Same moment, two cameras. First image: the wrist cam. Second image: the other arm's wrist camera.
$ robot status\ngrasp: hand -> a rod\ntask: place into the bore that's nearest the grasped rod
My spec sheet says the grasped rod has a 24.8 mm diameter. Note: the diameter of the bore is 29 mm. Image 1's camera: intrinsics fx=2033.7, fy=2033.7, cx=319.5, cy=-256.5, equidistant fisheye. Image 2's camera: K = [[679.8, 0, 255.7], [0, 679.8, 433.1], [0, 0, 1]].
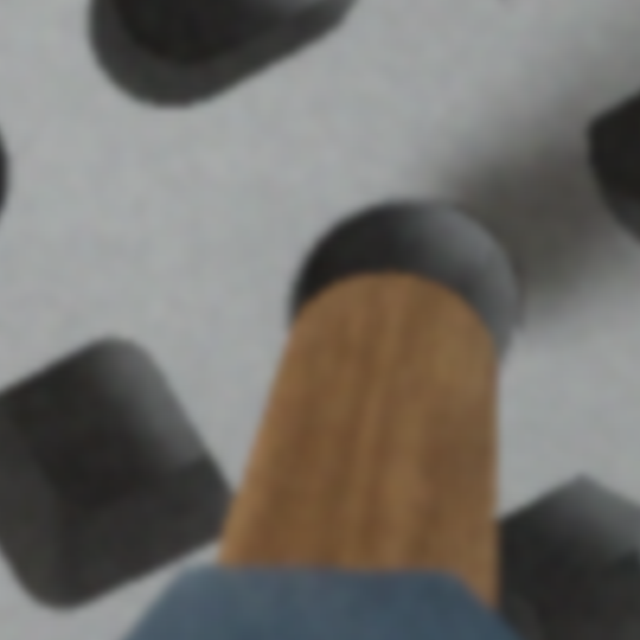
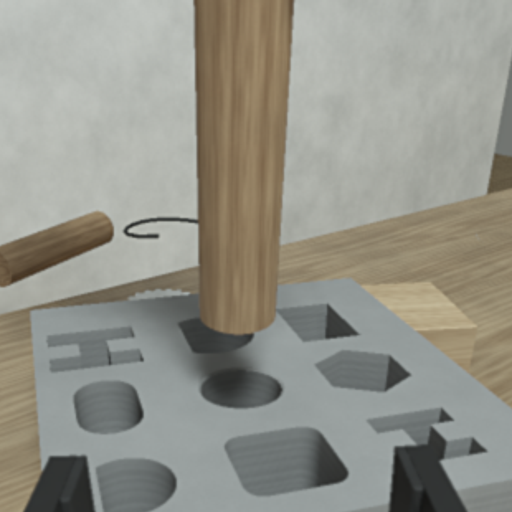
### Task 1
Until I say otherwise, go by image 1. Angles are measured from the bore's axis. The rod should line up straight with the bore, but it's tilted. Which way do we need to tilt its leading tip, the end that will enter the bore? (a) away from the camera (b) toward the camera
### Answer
a
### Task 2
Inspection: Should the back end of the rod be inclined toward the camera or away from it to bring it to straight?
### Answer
The back end should be inclined 2° toward the camera.
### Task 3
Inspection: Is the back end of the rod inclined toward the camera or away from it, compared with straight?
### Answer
The back end is inclined 2° away from the camera.
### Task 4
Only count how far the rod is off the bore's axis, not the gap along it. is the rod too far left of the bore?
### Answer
yes
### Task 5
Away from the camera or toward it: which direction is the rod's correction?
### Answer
Away from the camera.
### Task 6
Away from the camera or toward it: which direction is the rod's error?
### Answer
Toward the camera.
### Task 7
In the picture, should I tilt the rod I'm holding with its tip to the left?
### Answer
Yes
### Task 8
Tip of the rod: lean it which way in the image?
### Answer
Left
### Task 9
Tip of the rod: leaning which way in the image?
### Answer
Right
